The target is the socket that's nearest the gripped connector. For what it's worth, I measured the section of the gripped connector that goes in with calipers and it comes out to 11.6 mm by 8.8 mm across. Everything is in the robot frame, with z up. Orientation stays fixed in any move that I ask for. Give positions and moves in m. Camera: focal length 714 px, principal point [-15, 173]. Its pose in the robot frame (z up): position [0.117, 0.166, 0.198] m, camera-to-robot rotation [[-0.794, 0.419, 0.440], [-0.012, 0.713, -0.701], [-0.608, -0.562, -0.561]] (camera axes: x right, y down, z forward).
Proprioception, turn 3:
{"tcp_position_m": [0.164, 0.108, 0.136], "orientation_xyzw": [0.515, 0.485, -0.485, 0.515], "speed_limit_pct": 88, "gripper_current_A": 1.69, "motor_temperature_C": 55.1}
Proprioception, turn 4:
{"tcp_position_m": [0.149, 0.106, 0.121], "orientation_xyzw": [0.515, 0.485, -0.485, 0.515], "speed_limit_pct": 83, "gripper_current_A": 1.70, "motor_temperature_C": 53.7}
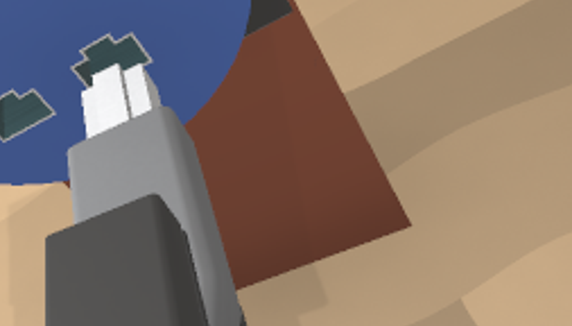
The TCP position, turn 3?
[0.164, 0.108, 0.136]
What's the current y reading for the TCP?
0.106
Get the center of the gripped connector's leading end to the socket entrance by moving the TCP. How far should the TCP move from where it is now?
[0.000, -0.006, 0.001]
